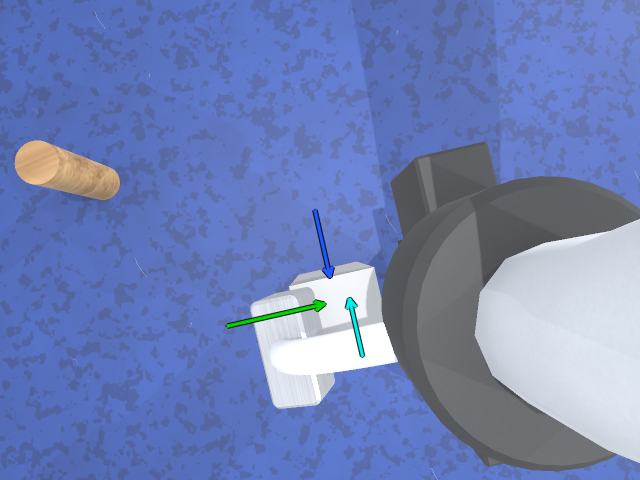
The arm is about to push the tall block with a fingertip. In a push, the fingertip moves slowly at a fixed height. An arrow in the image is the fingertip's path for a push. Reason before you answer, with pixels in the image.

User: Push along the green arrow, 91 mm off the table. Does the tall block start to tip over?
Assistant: Center of mass: (335, 297)
Path: (227, 326) to (323, 304)
The push is 91 mm up, and the edge of the base is 22 mm past the center of mass.
Tipping takes table friction over about 0.2, and most tables have more.
Answer: Yes.
